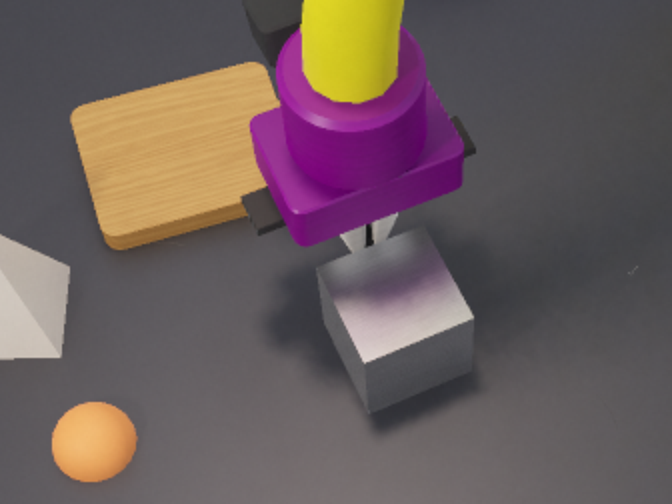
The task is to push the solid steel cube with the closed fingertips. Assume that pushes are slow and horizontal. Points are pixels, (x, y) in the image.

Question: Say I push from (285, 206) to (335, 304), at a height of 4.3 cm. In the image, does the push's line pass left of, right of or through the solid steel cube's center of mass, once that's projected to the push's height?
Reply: Left of it

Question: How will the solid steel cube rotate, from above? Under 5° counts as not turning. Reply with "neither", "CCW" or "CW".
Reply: CCW
